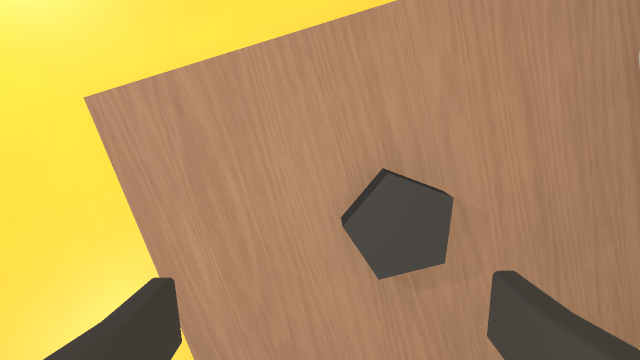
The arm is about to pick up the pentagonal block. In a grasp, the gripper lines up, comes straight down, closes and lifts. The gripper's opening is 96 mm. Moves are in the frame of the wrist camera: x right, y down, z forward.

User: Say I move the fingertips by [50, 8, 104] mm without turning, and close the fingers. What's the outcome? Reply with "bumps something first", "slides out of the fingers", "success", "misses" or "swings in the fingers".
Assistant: success

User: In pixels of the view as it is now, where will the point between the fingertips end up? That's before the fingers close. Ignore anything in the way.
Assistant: [405, 255]

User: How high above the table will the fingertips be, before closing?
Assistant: 5 mm

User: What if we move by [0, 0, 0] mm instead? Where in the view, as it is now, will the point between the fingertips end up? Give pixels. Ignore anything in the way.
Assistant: [333, 309]

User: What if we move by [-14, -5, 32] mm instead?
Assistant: [295, 265]

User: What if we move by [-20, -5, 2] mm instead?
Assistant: [268, 290]

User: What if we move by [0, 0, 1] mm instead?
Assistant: [333, 308]
